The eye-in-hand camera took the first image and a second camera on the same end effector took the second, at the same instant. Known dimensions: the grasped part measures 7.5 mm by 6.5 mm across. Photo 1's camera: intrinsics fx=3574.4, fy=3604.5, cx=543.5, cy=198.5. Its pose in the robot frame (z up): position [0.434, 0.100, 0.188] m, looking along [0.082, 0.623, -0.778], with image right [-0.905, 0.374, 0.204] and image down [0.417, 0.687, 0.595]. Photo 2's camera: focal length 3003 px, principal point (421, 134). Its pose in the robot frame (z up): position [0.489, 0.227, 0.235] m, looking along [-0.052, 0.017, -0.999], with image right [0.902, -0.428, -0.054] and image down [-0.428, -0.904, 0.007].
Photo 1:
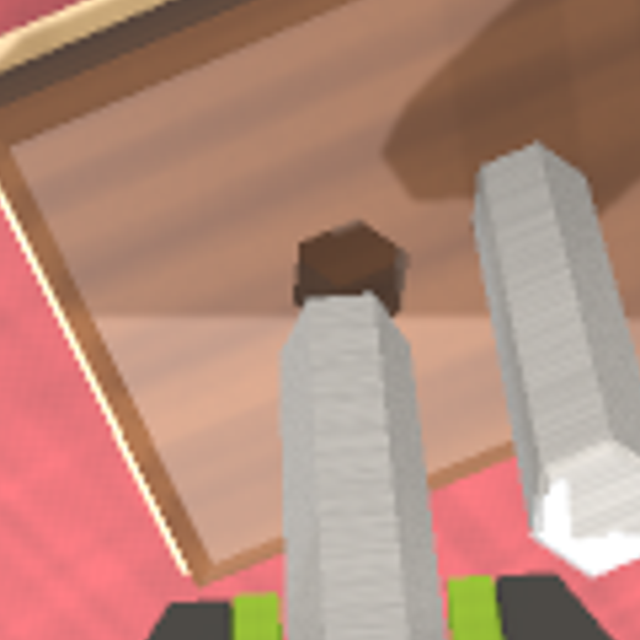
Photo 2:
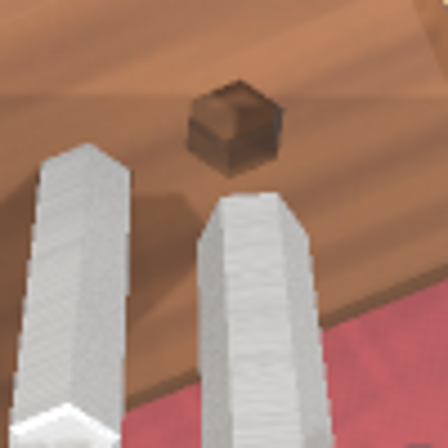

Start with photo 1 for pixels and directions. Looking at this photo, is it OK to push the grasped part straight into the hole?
Not yet. Roll the grasped part 19° counterclockwise, as seen from its rear end. Move the grasped part 1 mm right and 2 mm farther from the camera. Then guide it straight in.
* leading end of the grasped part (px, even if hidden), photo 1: (344, 347)
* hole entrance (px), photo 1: (350, 278)
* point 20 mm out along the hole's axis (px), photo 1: (360, 399)
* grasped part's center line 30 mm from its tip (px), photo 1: (361, 567)
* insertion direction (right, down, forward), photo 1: [-0.08, -0.32, 0.94]
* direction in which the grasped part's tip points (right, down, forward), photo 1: [-0.08, -0.32, 0.94]
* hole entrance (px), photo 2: (234, 129)
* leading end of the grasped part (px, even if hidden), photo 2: (252, 237)
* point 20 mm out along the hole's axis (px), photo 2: (241, 224)
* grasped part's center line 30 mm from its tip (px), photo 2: (265, 417)
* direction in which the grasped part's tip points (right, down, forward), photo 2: [-0.08, -0.32, 0.94]
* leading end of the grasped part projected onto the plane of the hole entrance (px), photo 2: (246, 155)
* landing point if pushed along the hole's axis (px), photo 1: (337, 247)
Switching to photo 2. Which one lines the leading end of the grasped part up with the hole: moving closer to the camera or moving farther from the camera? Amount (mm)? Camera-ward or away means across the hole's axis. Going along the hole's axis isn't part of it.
closer, 2 mm
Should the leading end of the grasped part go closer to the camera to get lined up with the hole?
yes
